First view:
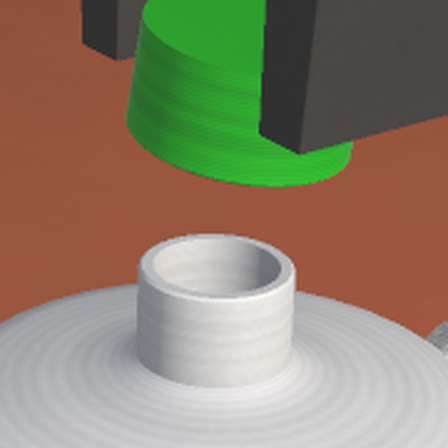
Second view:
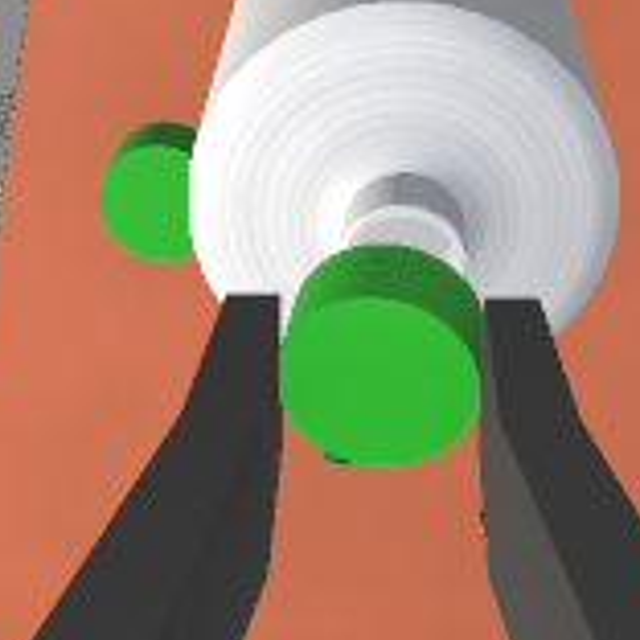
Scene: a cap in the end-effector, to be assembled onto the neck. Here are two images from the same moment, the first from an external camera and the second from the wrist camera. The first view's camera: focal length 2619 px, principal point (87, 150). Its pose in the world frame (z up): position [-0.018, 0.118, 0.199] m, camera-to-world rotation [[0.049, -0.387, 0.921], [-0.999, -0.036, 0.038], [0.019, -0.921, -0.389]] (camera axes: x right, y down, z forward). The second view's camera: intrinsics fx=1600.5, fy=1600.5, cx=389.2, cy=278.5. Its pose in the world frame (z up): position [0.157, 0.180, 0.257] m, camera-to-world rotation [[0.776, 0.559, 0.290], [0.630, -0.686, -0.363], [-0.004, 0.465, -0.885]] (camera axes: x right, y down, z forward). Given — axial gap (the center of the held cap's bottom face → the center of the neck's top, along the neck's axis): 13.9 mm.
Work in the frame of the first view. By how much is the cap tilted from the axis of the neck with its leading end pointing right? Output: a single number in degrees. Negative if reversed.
-7.2
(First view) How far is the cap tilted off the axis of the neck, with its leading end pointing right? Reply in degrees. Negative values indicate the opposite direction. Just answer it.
-7.2
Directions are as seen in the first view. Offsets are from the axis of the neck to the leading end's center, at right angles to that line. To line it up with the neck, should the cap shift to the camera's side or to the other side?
the other side
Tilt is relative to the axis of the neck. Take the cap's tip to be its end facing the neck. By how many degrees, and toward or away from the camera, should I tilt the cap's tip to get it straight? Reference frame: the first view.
2.1 degrees, toward the camera.
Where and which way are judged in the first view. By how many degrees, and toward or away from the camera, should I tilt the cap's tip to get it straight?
2.1 degrees, toward the camera.
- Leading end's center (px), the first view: (237, 136)
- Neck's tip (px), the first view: (216, 265)
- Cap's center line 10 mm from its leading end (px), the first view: (255, 39)
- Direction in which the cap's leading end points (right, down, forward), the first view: [-0.14, 0.89, 0.42]
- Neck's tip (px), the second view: (403, 264)
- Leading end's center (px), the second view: (389, 326)
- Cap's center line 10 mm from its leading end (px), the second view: (378, 378)
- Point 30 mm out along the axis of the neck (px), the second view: (405, 400)
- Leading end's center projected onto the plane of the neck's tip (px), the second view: (389, 267)
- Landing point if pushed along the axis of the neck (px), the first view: (231, 270)
